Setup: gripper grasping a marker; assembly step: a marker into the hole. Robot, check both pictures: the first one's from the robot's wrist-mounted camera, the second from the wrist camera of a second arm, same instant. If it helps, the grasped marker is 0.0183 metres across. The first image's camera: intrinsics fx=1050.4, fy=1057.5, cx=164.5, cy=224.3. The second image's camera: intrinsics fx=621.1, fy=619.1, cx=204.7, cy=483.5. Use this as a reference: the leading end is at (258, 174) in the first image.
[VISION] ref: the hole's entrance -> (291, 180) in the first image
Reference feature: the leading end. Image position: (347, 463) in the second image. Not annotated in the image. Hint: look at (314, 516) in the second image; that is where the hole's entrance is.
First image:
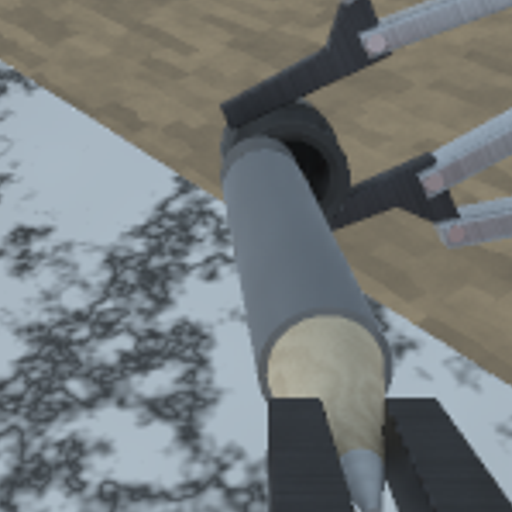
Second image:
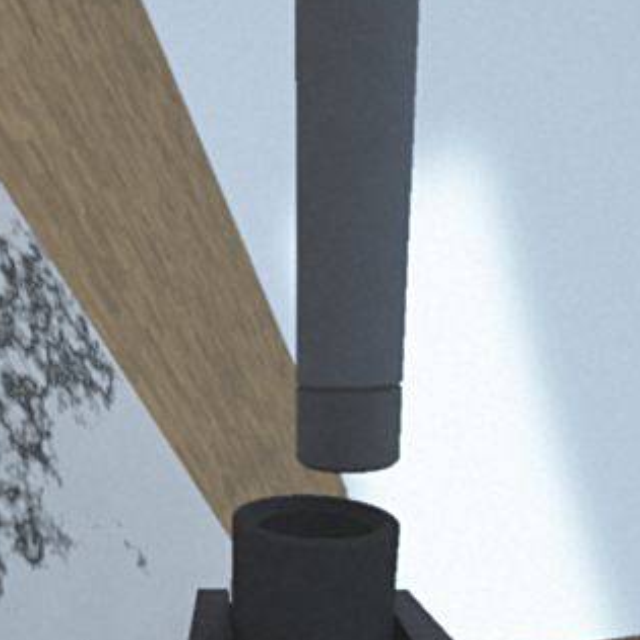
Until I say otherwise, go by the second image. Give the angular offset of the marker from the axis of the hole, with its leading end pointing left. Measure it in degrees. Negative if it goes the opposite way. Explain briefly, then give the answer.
Leading end at (347, 463)
50 mm back along its center line: (353, 158)
If it were straight, that would be at (365, 158)
The difference has a component of 11.9 px left
At about 6.46 px/mm, that's 11.9 / 6.46 = 1.8 mm
Its back end leans asin(1.8 / 50) = 2° that way, so its leading end points right
Final answer: -2
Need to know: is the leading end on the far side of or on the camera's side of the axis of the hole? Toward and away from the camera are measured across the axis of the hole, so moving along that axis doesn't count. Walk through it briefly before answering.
The second image: leading end at (347, 463), hole at (314, 516)
The first image: leading end at (258, 174), hole at (291, 180)
Let g be the gap along the axis, d the offset away from the second image's camera, and s the offset to the right in the second image
s ≈ 5.1 mm
In the second image it looks 9.8 mm out along the axis: 0.95 g + 0.3 d - 0.01 s = 9.8
In the first image it looks -6.3 mm across the axis (right is positive): -0.97 d + 0.22 s = -6.3
Solving: g = 8.0 mm, d = 7.7 mm
Final answer: Far side
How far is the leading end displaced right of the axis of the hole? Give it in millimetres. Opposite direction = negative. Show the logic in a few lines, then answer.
Leading end at (347, 463), hole at (314, 516)
Gap along the axis ≈ 7.9 mm
Pushed straight in, it lands at (344, 505)
Its miss has a component of 29.2 px right
Scale that way ≈ 5.73 px/mm
Offset = 29.2 / 5.73 = 5.1 mm
Final answer: 5.1
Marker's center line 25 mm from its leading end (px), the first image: (268, 202)
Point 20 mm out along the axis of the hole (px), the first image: (300, 199)
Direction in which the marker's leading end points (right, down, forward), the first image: [0.00, -0.28, 0.96]
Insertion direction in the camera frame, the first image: [0.02, -0.25, 0.97]
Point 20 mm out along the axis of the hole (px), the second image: (320, 400)
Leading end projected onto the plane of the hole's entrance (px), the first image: (256, 167)
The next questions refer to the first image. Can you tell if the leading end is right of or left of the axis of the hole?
Left
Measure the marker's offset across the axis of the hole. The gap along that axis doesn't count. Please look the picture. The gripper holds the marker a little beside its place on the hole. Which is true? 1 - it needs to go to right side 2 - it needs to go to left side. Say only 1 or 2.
1
